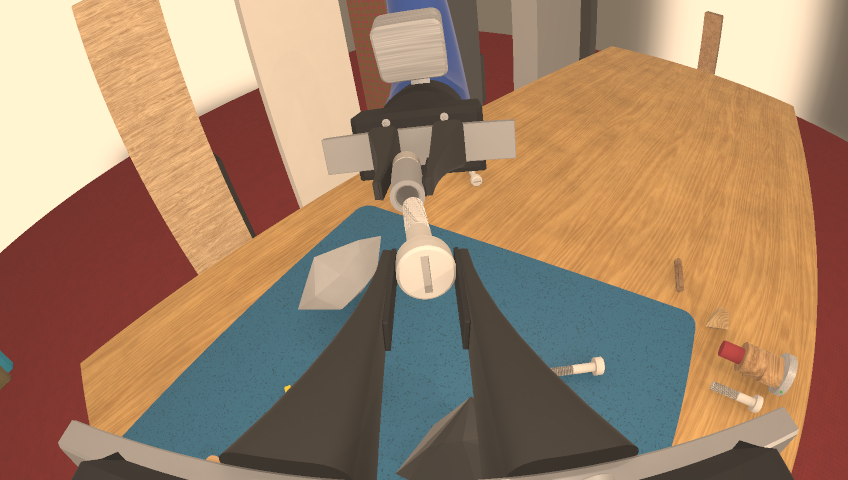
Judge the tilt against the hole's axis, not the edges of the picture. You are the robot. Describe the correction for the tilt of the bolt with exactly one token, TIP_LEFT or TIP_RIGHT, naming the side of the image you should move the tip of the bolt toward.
TIP_RIGHT
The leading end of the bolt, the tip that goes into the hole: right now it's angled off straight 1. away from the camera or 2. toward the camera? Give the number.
1
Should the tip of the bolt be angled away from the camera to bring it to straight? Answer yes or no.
no
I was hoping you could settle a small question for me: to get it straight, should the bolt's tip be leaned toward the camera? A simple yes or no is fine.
Yes
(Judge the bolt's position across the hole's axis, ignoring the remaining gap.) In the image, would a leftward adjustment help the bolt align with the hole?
Yes
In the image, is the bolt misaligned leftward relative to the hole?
No
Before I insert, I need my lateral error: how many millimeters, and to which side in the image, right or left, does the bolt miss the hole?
1.9 mm, right
